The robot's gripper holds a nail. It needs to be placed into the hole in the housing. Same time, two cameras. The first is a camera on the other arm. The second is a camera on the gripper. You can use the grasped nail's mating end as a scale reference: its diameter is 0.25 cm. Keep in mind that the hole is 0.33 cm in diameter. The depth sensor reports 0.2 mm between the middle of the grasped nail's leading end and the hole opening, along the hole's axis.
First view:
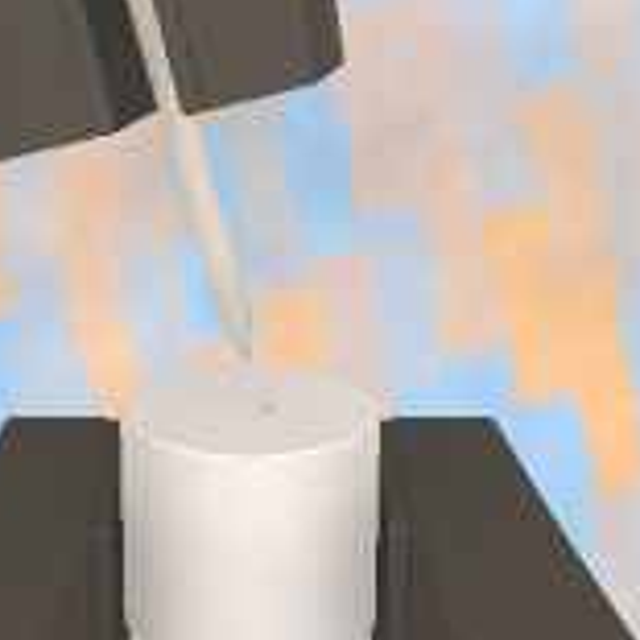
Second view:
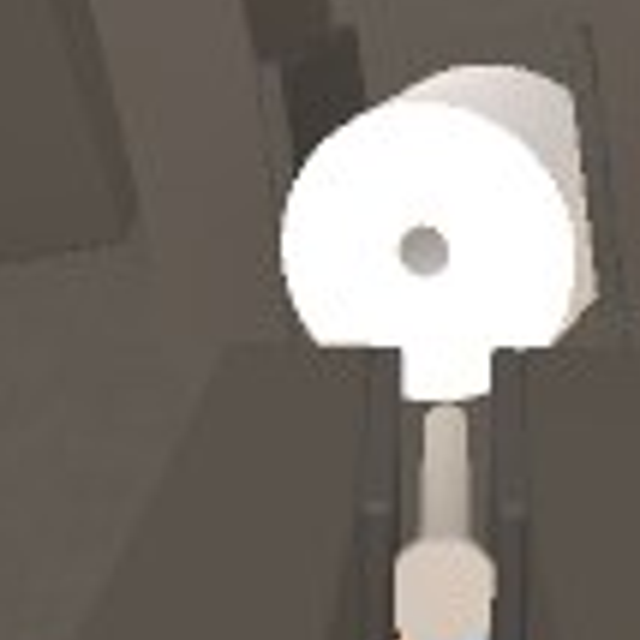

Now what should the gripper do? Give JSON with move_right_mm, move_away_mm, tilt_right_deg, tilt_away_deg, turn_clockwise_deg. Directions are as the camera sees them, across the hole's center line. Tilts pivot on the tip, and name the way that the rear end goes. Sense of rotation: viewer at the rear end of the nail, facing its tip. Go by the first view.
{"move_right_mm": 0.2, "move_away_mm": -9.6, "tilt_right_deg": 15, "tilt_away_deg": -1, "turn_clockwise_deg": 0}
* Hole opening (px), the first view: (250, 407)
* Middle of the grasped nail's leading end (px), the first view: (248, 359)
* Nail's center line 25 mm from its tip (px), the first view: (157, 41)
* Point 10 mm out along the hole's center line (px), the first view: (250, 272)
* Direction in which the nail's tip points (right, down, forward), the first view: [0.27, 0.93, 0.25]
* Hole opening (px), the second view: (424, 251)
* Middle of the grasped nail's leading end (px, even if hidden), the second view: (446, 407)
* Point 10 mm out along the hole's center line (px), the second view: (375, 289)
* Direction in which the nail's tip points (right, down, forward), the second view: [0.00, -0.17, 0.98]
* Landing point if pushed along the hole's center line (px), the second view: (447, 406)
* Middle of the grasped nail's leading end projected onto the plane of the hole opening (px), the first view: (248, 361)

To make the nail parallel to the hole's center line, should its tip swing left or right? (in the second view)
Right

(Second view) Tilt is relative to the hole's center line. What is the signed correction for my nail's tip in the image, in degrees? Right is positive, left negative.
15°
